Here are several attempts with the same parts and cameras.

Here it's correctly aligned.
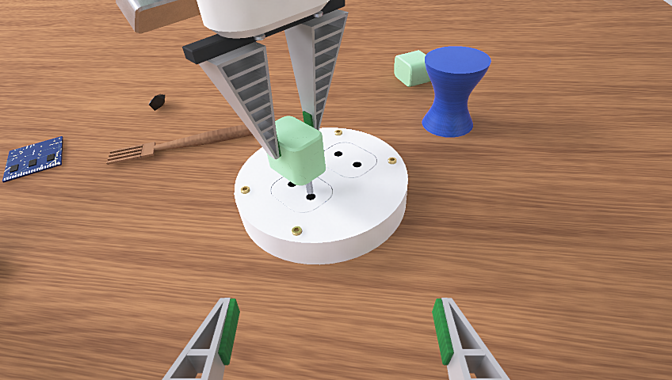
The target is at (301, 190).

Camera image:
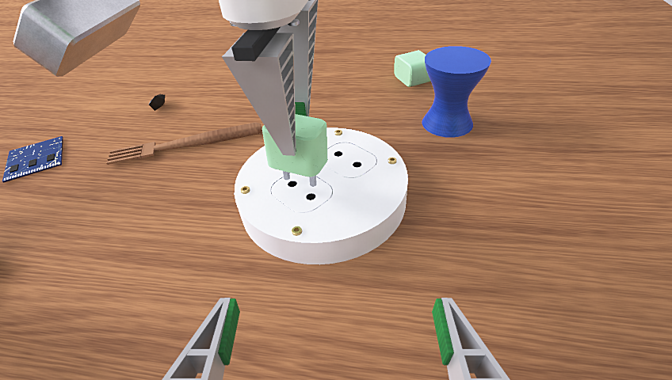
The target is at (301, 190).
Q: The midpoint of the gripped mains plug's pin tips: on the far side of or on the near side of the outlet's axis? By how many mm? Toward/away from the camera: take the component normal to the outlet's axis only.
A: 0 mm
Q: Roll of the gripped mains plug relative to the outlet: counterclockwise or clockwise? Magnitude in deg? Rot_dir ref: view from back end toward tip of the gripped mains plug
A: 24° counterclockwise
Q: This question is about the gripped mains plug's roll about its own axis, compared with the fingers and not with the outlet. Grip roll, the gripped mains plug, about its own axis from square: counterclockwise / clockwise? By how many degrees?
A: 12° clockwise
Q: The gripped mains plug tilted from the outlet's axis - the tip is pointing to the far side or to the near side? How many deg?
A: 2° to the near side
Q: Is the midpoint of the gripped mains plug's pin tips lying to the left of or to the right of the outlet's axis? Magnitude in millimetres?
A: 0 mm
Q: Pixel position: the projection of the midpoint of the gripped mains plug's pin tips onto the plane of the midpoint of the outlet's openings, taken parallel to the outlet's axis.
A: (301, 190)
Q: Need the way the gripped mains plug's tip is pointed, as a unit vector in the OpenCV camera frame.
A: [0.01, 0.76, 0.65]

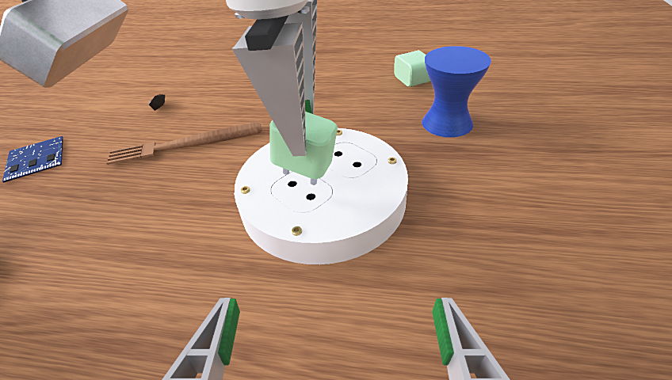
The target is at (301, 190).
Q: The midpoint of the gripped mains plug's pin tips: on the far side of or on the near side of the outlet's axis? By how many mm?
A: 4 mm to the near side
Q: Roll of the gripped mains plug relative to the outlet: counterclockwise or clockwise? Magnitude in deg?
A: 25° counterclockwise
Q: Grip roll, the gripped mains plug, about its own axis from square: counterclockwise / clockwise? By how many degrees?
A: 16° clockwise
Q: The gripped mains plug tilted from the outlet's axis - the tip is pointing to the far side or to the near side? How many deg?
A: 7° to the far side
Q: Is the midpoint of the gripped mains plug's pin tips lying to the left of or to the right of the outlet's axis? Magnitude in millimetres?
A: 0 mm
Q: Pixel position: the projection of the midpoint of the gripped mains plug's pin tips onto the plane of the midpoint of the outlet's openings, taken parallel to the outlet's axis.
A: (302, 193)
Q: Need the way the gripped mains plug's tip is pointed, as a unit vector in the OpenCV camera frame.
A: [-0.13, 0.67, 0.73]

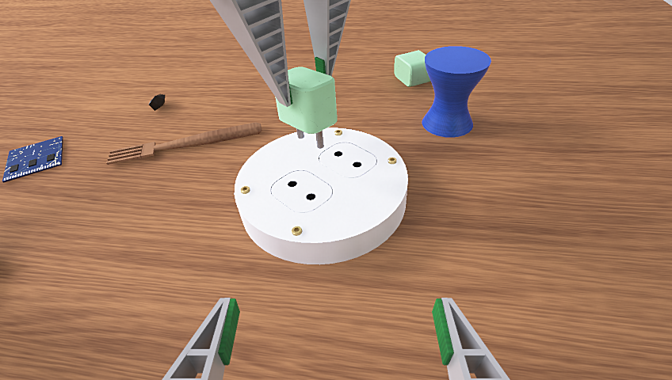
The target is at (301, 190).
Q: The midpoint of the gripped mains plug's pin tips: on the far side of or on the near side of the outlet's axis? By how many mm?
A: 12 mm to the far side
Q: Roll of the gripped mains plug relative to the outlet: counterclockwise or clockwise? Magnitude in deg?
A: 0°
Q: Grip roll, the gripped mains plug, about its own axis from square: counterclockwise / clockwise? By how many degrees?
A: 0°
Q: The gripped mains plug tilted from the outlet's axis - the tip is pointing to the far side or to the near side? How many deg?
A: 5° to the near side
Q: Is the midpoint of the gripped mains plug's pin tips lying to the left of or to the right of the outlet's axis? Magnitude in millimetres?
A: 11 mm right
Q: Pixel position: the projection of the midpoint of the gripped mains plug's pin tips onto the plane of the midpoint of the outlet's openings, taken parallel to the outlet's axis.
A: (315, 176)
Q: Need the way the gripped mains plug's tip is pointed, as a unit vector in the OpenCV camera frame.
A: [0.06, 0.79, 0.61]

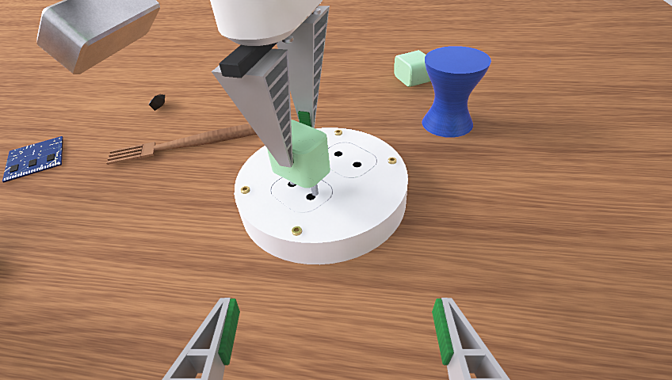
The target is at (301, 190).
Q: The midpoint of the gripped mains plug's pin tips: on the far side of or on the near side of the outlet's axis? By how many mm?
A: 2 mm to the near side
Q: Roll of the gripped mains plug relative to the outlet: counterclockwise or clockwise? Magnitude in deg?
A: 8° counterclockwise
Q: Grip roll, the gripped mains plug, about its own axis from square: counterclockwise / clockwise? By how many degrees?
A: 19° clockwise
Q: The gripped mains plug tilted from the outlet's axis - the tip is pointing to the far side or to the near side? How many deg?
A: 1° to the far side
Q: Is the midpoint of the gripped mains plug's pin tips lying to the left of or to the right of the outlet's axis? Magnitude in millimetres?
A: 2 mm right
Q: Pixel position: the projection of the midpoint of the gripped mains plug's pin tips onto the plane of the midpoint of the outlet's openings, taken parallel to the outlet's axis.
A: (304, 191)
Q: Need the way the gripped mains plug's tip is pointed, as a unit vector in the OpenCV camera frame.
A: [0.07, 0.73, 0.68]
